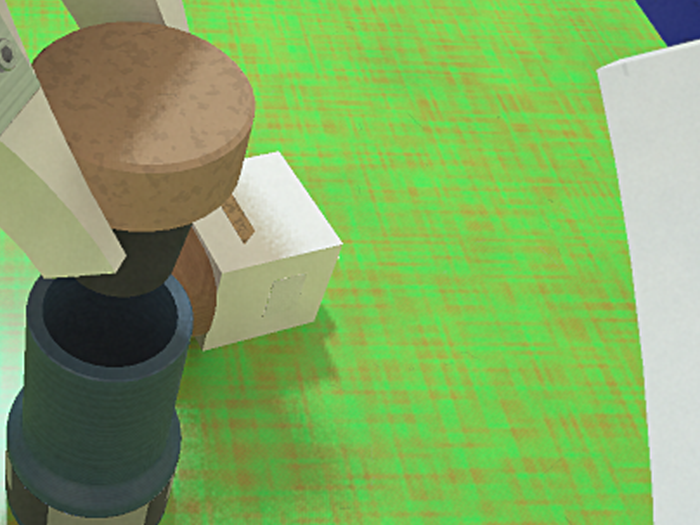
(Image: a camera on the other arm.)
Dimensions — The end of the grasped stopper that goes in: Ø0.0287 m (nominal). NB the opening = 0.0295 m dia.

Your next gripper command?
It's lined up and straight, so slide it straight in.
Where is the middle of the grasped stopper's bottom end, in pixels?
(119, 252)
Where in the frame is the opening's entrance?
(110, 310)
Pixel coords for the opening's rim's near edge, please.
(102, 366)
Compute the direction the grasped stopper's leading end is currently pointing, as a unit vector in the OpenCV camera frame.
[-0.06, 0.69, 0.72]
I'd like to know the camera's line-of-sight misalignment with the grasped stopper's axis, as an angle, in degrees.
42
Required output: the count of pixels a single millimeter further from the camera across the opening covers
3.6
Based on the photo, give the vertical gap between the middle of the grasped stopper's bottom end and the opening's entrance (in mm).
19.2
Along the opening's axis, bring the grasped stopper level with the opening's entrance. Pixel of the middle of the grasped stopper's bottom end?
(111, 311)
